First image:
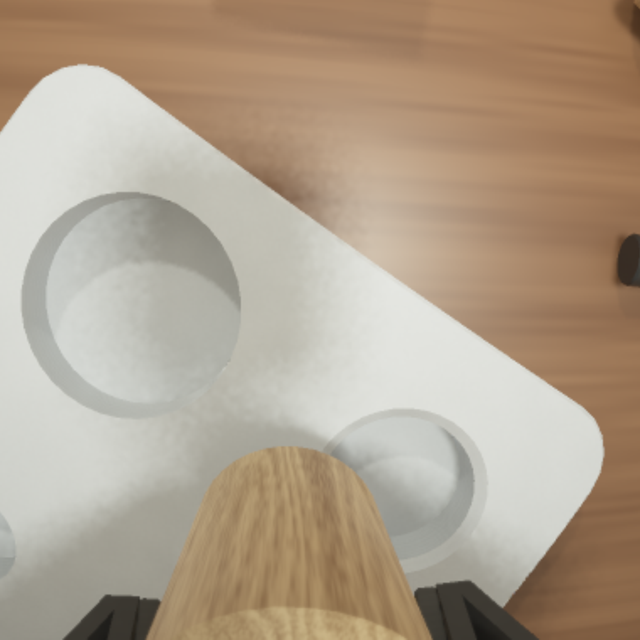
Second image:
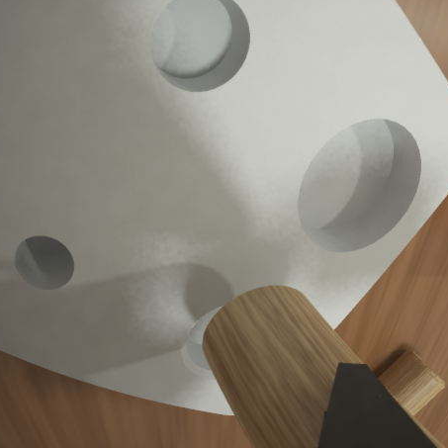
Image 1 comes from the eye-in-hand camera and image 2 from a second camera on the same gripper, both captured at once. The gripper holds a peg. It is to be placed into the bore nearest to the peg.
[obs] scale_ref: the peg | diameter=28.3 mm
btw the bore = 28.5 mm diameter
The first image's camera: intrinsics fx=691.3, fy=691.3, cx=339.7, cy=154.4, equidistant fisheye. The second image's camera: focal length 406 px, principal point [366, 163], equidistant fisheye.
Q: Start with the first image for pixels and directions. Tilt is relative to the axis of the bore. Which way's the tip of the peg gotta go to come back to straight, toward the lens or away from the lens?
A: Toward
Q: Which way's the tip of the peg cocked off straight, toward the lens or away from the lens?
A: Away
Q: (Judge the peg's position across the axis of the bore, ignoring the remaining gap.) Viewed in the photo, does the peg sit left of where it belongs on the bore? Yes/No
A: Yes
